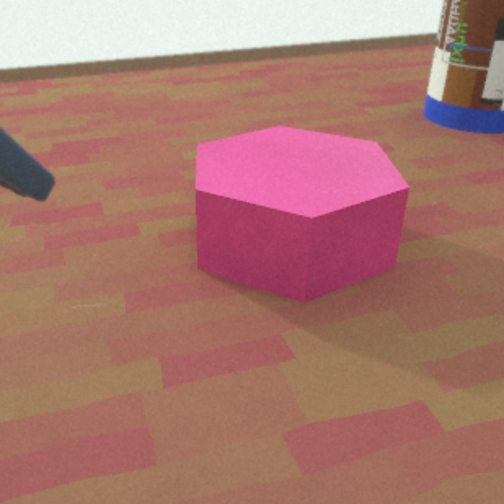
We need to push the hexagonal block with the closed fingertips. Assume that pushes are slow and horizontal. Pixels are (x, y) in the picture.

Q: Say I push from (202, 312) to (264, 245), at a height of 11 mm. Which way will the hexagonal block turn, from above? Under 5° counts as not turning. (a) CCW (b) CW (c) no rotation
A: c
